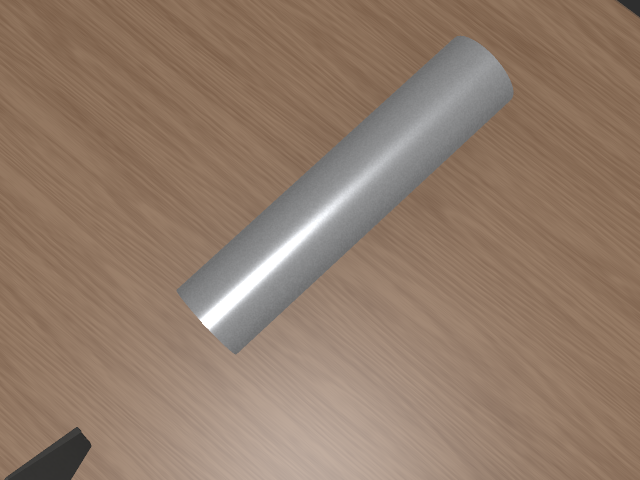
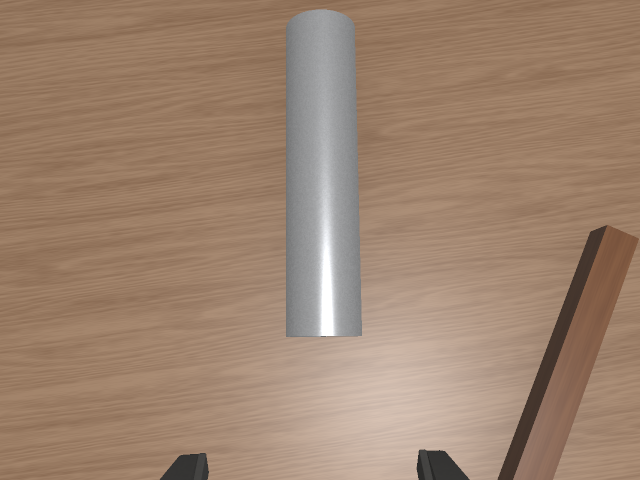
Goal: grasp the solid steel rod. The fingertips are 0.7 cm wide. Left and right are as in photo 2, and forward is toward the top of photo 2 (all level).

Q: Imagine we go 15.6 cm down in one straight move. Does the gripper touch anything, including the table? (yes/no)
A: no
